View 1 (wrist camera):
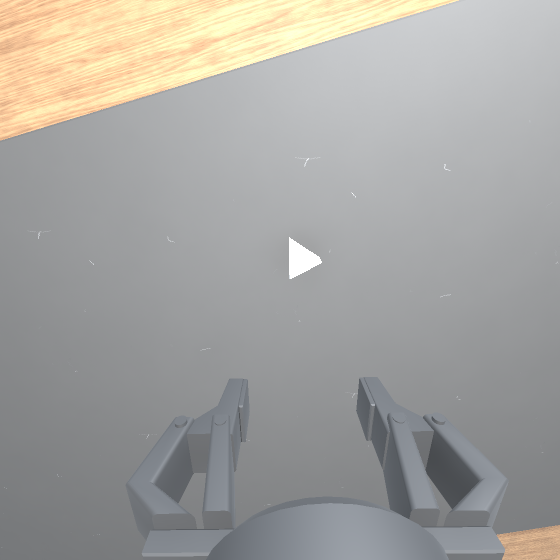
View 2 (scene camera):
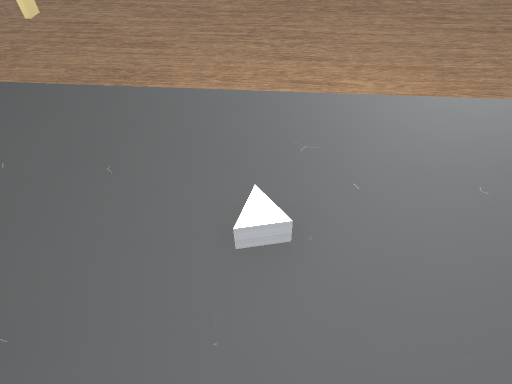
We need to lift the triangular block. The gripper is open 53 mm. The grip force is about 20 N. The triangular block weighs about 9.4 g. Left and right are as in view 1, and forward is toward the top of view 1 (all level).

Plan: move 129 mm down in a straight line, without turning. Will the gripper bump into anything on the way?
No.
